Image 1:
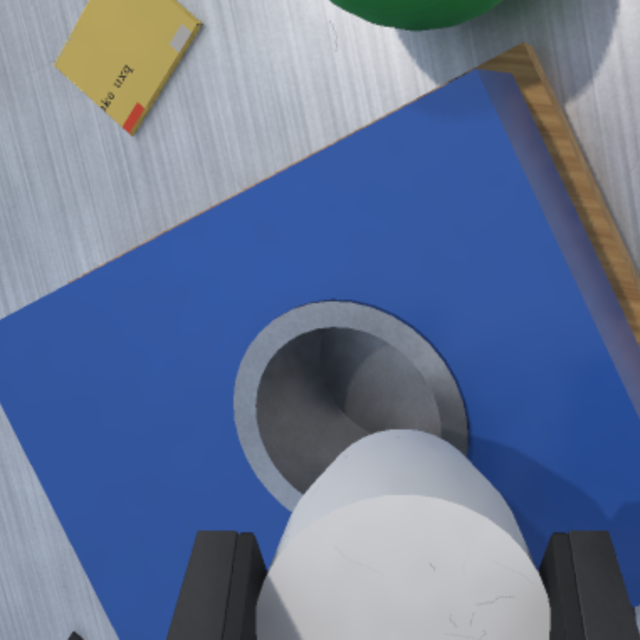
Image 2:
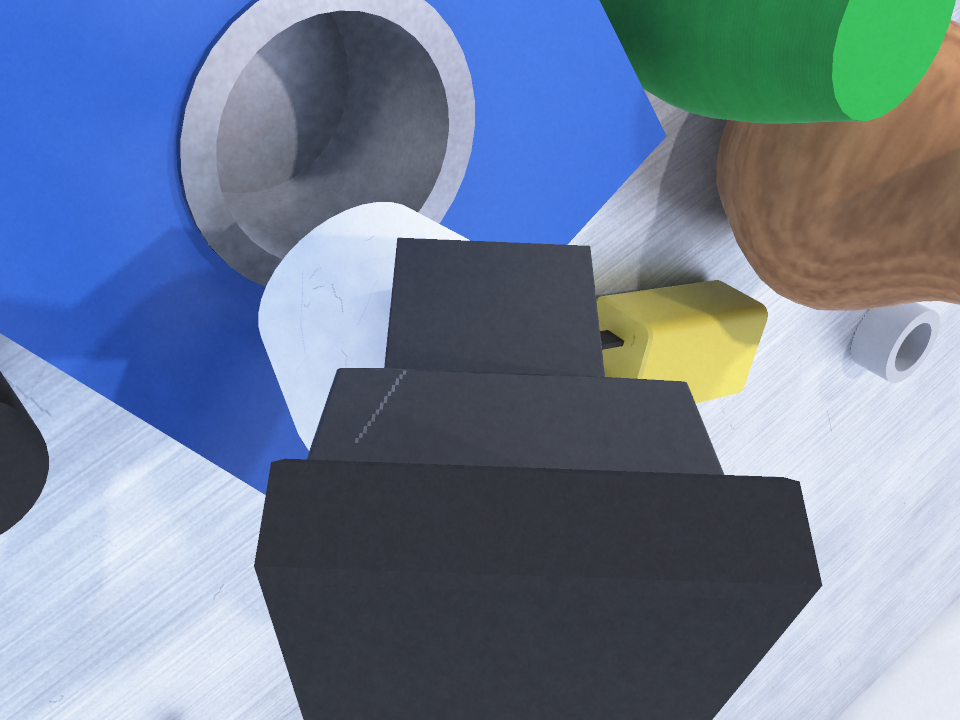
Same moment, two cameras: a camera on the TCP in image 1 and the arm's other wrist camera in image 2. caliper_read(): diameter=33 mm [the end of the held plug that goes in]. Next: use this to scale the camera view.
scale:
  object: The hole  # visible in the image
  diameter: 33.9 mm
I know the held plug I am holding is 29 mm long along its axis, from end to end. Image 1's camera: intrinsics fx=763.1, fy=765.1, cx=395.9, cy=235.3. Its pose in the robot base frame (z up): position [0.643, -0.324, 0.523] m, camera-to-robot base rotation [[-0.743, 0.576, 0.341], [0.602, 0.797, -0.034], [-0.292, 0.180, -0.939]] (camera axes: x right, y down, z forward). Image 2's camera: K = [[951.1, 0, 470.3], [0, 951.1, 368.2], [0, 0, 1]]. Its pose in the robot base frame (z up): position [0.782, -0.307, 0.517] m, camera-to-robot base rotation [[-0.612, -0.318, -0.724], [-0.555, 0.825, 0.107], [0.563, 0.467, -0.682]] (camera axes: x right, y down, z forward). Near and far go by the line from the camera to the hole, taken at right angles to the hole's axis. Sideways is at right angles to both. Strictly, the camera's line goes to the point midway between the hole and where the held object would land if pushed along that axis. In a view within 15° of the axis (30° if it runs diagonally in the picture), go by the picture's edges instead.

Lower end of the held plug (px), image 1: [401, 508]
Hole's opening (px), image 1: [345, 422]
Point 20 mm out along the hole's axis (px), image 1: [296, 478]
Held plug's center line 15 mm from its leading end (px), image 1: [402, 563]
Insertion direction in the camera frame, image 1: [0.29, -0.18, 0.94]
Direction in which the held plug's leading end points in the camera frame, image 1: [0.00, -0.15, 0.99]
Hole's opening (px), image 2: [340, 146]
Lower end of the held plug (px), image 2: [347, 285]
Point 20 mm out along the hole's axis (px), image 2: [421, 199]
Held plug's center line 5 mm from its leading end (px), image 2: [368, 309]
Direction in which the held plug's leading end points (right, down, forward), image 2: [-0.61, -0.65, 0.45]
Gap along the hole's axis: 10.4 mm
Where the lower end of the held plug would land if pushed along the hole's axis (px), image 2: [311, 254]
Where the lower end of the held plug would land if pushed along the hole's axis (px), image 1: [419, 476]
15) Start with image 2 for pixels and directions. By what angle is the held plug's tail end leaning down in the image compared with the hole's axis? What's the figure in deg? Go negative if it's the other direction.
8
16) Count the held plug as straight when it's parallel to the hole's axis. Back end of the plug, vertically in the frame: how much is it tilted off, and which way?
8°, down
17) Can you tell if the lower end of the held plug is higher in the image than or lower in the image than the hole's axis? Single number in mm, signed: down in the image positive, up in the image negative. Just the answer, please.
13.9
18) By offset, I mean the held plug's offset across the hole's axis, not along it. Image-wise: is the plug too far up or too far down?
Too far down
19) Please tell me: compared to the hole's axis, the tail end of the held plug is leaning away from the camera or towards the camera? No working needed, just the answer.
Away
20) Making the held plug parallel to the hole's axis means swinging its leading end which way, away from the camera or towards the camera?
Away
